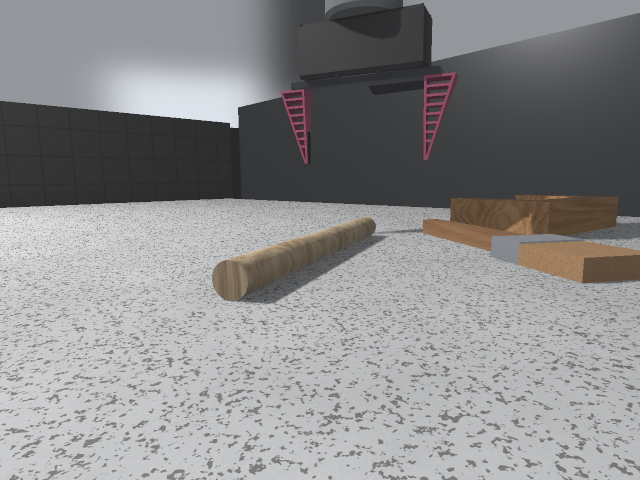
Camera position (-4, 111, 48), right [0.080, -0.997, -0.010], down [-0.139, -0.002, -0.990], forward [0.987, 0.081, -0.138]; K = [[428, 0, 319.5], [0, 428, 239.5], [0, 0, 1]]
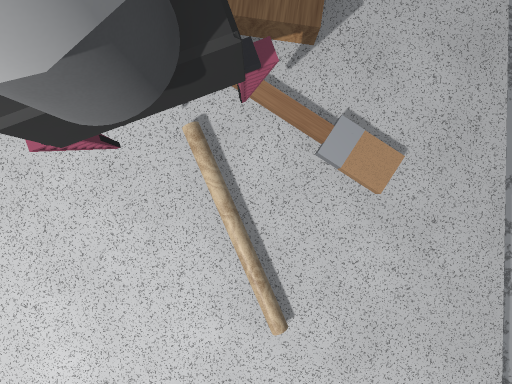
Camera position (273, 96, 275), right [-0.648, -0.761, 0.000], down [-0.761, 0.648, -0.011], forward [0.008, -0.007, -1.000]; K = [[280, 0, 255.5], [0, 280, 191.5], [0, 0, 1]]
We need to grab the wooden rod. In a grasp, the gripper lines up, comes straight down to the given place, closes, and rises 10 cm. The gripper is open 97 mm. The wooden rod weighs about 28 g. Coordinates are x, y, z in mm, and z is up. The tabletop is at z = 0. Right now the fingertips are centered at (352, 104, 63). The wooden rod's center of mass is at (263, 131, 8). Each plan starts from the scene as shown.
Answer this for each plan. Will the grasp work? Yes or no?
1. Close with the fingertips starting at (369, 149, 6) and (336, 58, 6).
Yes
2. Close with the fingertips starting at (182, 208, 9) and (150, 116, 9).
Yes
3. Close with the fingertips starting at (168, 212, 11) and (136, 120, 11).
No
